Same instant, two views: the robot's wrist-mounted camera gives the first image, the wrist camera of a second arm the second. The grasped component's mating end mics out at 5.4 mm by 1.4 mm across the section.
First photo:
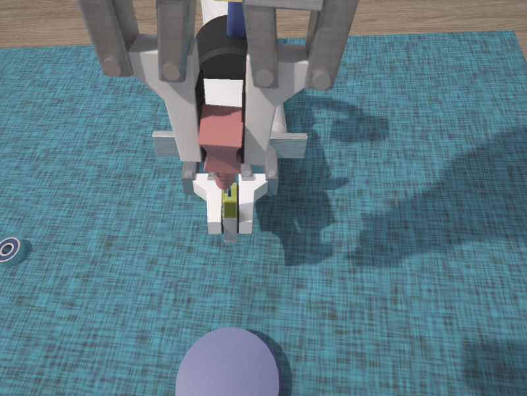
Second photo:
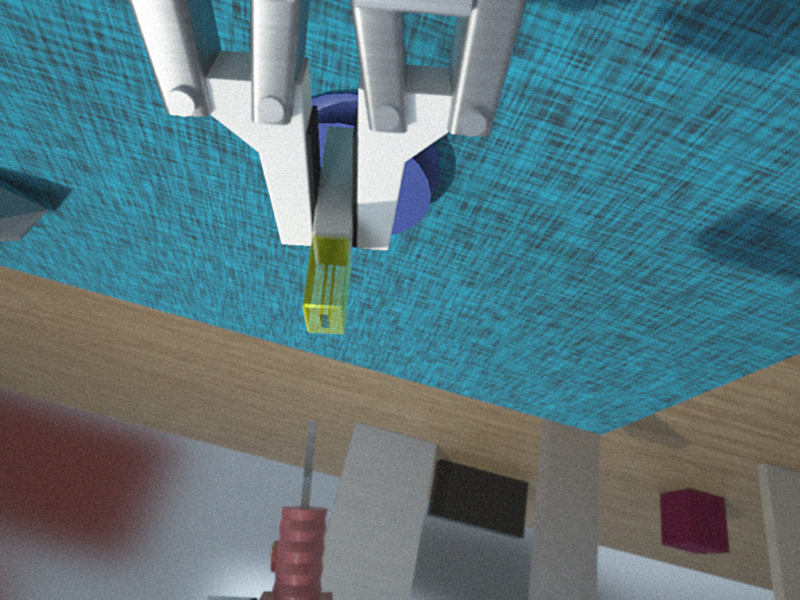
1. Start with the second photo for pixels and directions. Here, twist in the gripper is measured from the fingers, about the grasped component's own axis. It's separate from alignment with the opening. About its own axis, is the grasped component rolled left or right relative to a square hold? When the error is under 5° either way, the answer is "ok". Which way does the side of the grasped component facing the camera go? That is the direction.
ok
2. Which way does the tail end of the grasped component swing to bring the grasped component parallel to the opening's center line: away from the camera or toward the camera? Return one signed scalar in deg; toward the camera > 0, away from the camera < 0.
+10
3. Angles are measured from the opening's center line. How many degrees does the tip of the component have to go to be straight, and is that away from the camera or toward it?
10°, away from the camera
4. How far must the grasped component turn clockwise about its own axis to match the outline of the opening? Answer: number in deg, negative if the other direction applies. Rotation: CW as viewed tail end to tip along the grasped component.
-4
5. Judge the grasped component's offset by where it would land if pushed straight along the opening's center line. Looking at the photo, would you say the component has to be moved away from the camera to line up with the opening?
No
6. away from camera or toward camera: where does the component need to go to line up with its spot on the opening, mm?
toward camera, 8.8 mm
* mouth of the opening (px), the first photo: [229, 192]
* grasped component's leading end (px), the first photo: [226, 187]
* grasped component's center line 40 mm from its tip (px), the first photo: [222, 140]
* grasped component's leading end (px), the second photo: [312, 422]
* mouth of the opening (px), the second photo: [324, 321]
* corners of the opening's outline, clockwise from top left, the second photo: [319, 314], [327, 314], [329, 328], [321, 327]
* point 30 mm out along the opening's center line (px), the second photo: [306, 481]
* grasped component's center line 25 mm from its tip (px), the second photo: [299, 566]
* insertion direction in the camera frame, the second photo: [0.03, -0.87, 0.50]
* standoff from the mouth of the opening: 17.5 mm
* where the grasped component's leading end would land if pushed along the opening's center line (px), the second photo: [321, 340]
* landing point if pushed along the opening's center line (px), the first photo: [227, 207]
